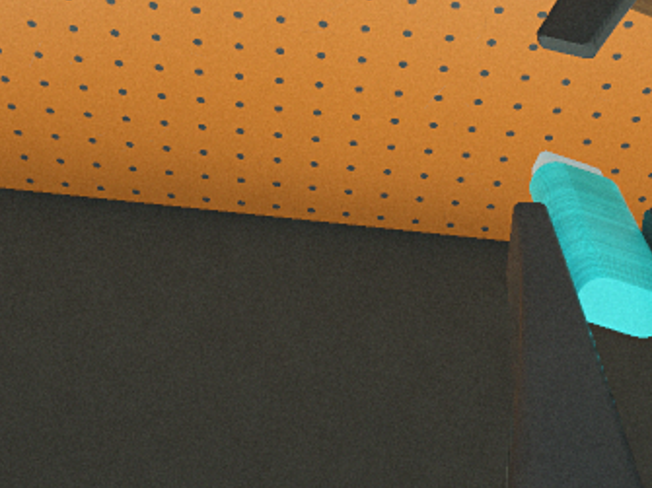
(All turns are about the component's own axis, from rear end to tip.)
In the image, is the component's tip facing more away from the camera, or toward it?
away
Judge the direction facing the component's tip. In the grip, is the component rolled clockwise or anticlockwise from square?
anticlockwise
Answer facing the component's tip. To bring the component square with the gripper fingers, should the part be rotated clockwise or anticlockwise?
clockwise
